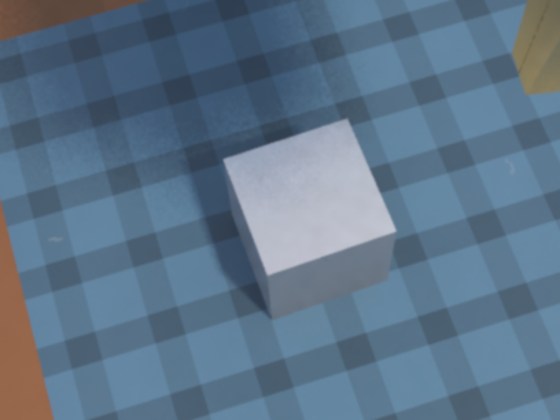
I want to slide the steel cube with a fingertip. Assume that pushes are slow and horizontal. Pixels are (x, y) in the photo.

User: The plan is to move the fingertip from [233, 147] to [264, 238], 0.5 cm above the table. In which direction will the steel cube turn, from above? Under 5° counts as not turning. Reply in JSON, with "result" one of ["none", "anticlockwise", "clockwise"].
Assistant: {"result": "anticlockwise"}
